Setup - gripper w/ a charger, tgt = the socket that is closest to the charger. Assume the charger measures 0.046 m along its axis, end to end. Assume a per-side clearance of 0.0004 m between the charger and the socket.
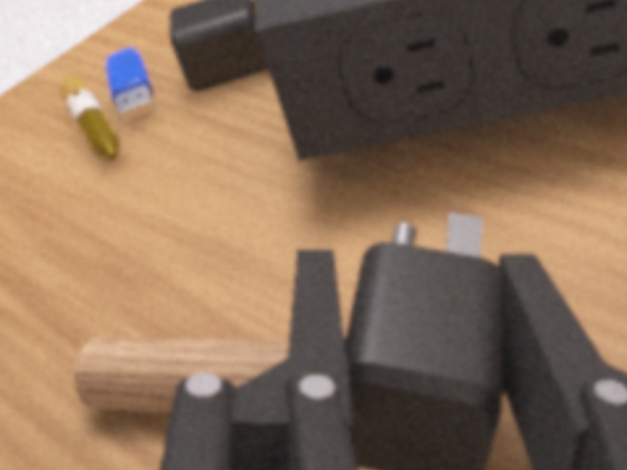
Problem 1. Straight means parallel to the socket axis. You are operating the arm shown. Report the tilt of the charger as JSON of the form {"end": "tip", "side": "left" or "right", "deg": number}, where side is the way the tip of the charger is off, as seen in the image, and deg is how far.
{"end": "tip", "side": "right", "deg": 12}
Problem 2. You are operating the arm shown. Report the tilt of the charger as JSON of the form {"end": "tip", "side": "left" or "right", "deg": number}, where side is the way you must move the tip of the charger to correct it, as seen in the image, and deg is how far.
{"end": "tip", "side": "left", "deg": 12}
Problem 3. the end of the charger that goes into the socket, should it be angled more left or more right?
left
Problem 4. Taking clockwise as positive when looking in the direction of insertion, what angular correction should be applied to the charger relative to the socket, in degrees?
-17°
